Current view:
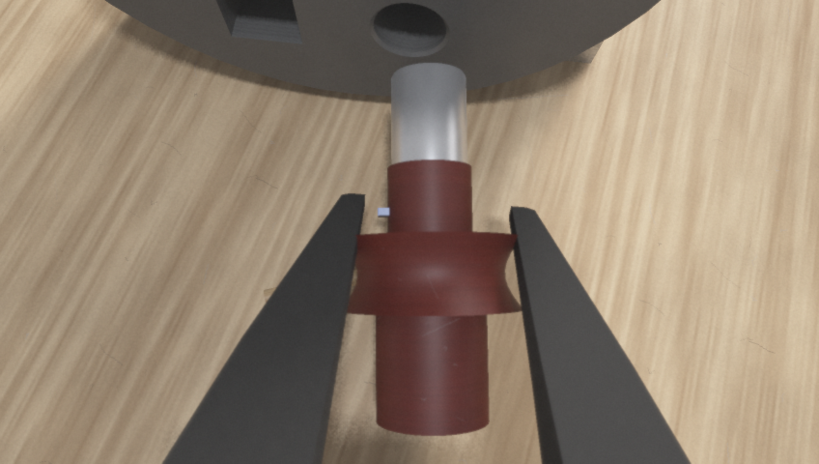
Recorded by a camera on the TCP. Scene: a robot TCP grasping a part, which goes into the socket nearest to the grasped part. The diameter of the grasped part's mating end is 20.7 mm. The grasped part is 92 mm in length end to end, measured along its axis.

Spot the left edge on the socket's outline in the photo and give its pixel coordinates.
(373, 27)
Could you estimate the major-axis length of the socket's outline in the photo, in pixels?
73
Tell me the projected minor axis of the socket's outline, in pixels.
48
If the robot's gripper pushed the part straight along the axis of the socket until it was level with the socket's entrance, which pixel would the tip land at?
(432, 34)
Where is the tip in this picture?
(428, 76)
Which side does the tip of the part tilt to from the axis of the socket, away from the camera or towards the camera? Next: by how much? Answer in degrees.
13° towards
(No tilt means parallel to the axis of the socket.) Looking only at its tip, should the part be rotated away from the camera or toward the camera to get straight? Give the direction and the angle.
Away from the camera, 13°
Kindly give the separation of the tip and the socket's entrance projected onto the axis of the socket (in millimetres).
14
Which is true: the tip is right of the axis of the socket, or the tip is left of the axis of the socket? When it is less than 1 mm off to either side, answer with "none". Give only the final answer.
right
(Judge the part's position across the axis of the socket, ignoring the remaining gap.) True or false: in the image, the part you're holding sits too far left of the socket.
False
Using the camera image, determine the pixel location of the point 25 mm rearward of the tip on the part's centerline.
(429, 166)
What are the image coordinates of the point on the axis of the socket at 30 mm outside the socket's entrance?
(397, 125)
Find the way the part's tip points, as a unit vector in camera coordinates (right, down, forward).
[-0.01, -1.00, 0.08]
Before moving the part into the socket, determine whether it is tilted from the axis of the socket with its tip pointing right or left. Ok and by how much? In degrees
7° left
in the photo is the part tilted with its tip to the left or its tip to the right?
left
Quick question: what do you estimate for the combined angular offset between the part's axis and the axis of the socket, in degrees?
15
